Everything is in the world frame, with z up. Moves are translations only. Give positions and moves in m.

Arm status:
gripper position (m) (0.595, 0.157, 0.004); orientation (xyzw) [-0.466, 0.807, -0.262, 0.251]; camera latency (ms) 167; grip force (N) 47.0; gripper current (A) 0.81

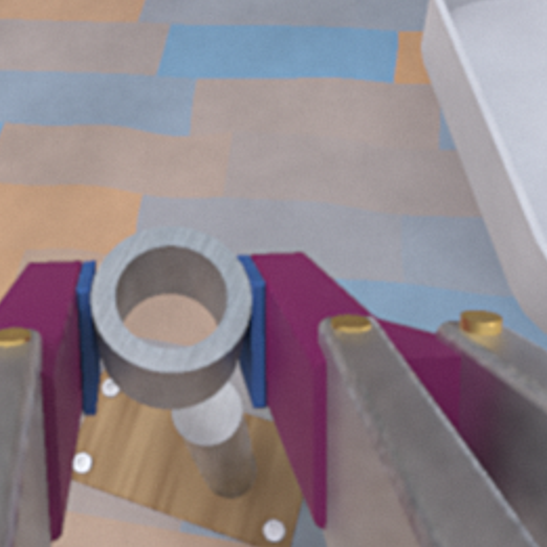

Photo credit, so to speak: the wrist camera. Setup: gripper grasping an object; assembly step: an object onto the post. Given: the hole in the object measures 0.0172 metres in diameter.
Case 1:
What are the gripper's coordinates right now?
(0.595, 0.157, 0.004)
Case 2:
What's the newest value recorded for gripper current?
0.81 A
